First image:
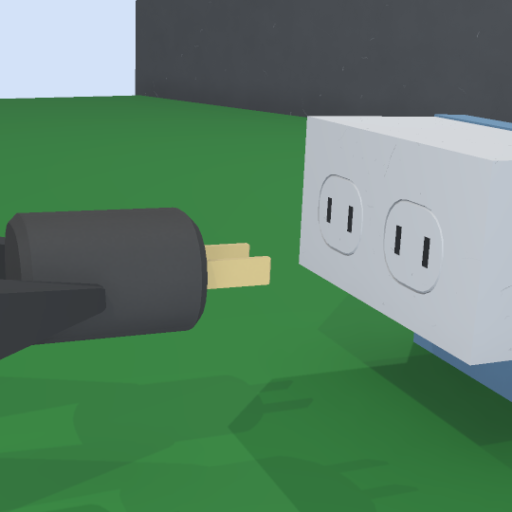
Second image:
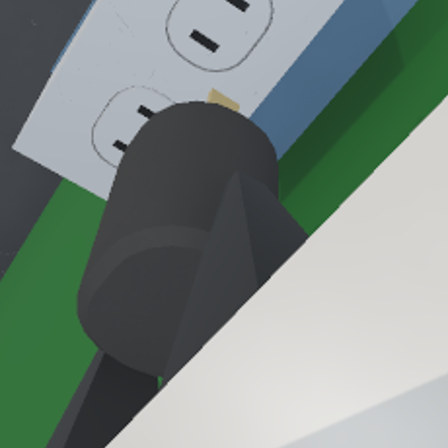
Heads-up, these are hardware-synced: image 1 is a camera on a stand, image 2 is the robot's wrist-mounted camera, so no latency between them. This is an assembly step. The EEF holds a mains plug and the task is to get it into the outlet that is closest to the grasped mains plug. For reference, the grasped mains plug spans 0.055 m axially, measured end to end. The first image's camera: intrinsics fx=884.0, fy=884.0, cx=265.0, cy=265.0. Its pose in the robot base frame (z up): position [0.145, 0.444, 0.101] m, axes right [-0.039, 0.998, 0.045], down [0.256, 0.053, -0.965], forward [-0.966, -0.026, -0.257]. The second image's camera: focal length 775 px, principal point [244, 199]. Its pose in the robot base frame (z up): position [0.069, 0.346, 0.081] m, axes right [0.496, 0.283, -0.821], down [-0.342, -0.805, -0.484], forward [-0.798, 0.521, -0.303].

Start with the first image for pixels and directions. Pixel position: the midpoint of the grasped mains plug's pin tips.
[258, 263]
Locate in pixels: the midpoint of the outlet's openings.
[411, 246]
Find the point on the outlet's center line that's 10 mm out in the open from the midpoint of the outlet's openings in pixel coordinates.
[375, 248]
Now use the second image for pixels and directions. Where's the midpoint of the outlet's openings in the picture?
[219, 20]
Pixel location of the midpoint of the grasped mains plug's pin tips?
[206, 121]
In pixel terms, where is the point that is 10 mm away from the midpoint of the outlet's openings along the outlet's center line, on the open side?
[215, 38]
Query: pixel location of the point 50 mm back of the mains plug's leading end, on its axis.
[177, 291]
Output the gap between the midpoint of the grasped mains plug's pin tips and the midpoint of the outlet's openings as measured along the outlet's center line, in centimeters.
3.9 cm
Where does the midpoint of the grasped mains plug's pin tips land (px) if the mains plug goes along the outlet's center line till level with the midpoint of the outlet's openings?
[219, 40]
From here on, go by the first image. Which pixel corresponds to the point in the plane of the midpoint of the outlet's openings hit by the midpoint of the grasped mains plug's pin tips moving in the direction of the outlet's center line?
[401, 253]
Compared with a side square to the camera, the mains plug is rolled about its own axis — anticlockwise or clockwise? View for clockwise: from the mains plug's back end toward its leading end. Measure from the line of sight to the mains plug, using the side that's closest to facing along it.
clockwise
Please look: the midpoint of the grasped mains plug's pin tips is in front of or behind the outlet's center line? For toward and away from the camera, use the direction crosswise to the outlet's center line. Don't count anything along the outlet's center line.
behind
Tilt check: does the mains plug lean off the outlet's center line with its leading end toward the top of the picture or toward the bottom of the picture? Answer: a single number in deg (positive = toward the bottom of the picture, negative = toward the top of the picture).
0
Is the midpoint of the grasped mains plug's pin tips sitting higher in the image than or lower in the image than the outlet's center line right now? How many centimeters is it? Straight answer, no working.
lower, 0.2 cm
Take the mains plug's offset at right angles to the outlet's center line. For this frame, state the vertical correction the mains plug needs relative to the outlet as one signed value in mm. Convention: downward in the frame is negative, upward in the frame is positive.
+2 mm
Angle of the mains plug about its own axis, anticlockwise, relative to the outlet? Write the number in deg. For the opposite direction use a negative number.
0
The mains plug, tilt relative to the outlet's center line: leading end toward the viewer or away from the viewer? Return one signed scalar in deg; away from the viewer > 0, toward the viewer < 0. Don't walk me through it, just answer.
0
